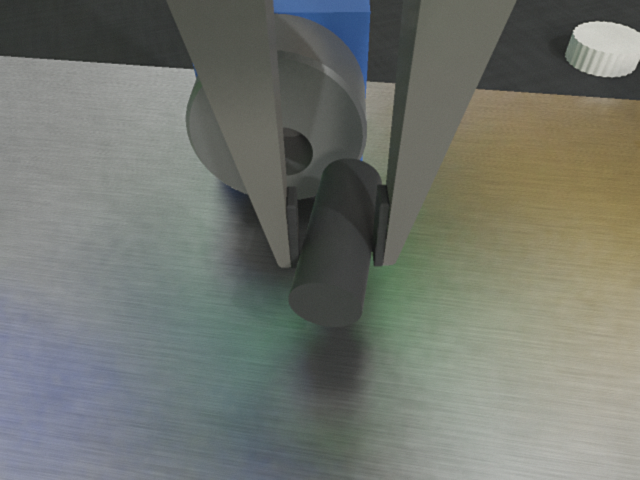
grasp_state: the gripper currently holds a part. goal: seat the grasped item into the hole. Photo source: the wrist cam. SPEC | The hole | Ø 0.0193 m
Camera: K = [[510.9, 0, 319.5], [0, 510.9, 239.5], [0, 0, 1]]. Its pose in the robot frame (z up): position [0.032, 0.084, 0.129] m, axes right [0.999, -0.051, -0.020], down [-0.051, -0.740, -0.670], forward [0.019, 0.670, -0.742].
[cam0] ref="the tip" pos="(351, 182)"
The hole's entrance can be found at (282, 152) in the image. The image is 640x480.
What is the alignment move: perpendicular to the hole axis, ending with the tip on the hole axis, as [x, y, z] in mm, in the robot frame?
[-21.6, 1.7, 1.7]
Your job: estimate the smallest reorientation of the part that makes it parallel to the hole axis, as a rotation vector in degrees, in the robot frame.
[-1, 0, 9]
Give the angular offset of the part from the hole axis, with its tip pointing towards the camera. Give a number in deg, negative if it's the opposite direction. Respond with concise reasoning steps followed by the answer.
Tip at (351, 182)
30 mm back along its center line: (335, 257)
If it were straight, that would be at (352, 258)
The difference has a component of 1.5 px further from the camera
At about 2.45 px/mm, that's 1.5 / 2.45 = 0.6 mm
Its rear end leans asin(0.6 / 30) = 1° that way, so its tip points nearer to the camera
So: 1
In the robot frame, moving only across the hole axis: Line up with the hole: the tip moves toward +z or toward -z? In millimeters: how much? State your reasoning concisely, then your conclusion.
Move to the right ≈ -21.7 mm, along [0.99, -0.08, -0.07]
Move further from the camera ≈ -0.2 mm, along [-0.07, 0.01, -1.00]
z: -21.7 × -0.07 + -0.2 × -1.0 = 1.7 mm
So: +z, 1.7 mm
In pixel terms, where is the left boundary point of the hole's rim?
(252, 150)
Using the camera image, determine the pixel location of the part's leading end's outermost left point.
(321, 177)
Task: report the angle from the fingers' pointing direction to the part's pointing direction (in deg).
91 deg
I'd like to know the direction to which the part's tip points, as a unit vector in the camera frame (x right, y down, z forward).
[0.18, -0.74, 0.65]
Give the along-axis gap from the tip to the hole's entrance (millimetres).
12.2 mm
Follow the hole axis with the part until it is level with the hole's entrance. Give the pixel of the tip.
(350, 156)
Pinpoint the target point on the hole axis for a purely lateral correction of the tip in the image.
(279, 177)
